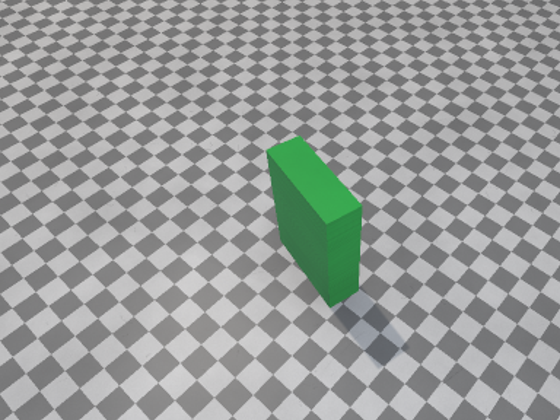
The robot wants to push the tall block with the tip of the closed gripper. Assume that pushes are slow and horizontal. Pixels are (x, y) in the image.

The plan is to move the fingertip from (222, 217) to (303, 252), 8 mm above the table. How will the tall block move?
It slides, and turns clockwise by about 25° (seen from above).
